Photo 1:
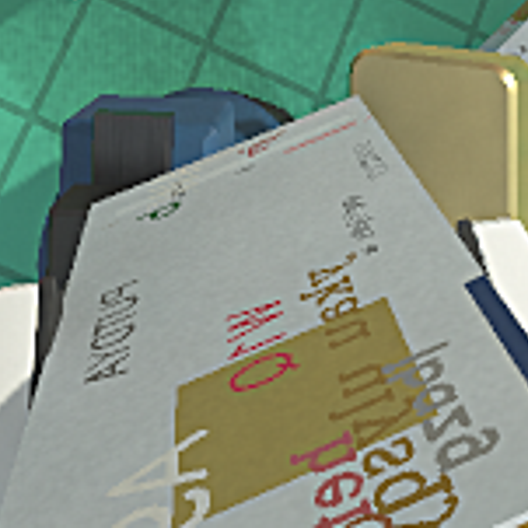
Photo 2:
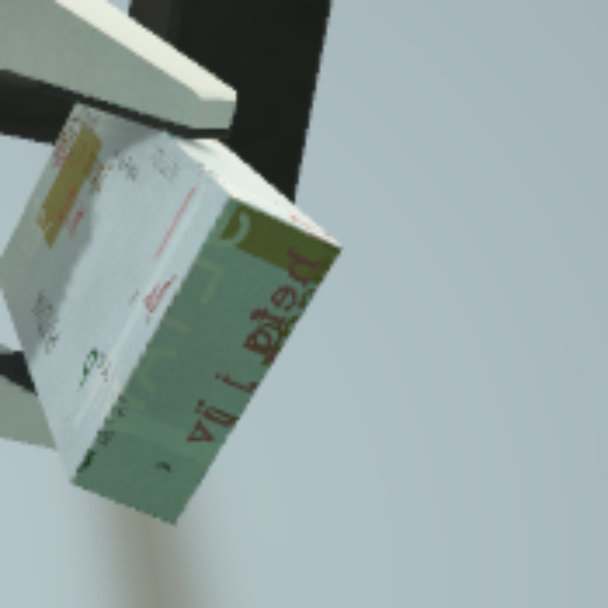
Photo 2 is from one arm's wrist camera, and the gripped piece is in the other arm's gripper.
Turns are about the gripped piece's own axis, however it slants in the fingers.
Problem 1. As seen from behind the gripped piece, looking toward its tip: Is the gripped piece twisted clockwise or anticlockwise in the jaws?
Anticlockwise
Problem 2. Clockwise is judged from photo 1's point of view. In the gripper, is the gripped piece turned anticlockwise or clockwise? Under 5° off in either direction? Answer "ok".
Anticlockwise
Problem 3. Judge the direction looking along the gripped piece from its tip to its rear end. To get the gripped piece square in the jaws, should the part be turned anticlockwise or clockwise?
Anticlockwise
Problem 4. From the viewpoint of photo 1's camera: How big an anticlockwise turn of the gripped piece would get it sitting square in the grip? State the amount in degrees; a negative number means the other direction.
-14
